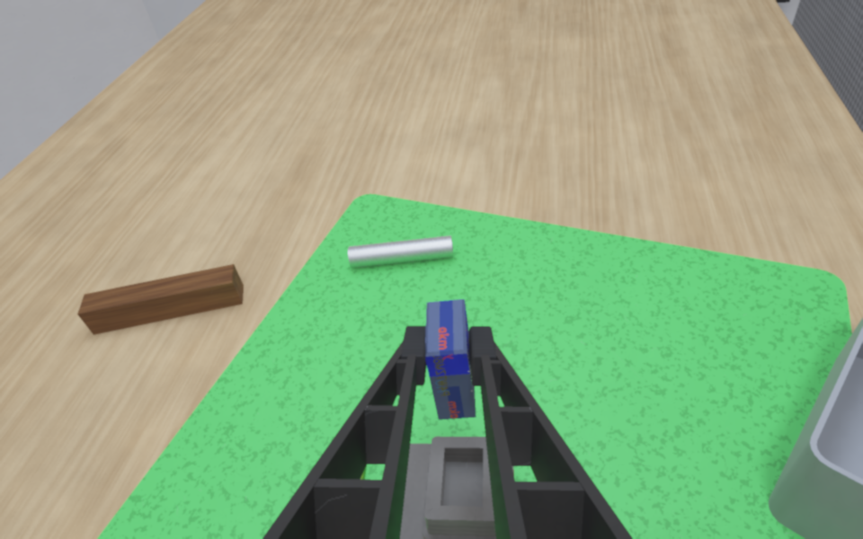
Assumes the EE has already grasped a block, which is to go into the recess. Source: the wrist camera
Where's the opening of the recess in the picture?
[462, 475]
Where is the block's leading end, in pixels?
[456, 391]
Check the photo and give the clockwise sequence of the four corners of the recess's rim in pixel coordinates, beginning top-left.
[444, 447], [483, 448], [482, 506], [440, 505]
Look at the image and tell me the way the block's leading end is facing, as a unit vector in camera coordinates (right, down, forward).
[0.13, 0.76, 0.63]
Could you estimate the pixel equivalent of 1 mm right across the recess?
2.5
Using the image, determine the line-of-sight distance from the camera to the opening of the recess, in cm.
25.0 cm
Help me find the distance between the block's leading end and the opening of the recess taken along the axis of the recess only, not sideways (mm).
56.1 mm
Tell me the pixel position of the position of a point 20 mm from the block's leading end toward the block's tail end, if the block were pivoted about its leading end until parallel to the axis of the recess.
[453, 348]
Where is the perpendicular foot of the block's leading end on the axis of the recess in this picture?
[453, 377]
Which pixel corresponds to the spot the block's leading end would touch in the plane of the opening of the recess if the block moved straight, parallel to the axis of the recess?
[465, 490]
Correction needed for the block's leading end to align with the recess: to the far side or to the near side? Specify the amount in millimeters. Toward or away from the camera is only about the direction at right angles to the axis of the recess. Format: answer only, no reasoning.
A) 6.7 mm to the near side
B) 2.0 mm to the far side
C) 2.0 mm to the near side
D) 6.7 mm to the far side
D
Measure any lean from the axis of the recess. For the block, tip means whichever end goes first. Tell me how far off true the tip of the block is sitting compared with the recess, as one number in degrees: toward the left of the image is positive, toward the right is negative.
-3°
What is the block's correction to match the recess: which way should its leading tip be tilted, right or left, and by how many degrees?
Left, 3 degrees
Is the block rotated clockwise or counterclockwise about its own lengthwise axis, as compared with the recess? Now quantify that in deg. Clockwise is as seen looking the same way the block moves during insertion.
Counterclockwise, 3 degrees
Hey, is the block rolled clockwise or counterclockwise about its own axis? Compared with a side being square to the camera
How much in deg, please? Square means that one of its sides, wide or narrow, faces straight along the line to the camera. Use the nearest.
Clockwise, 7 degrees
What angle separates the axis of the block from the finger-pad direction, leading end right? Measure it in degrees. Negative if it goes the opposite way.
7
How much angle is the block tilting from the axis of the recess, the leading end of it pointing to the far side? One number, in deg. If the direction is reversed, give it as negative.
5
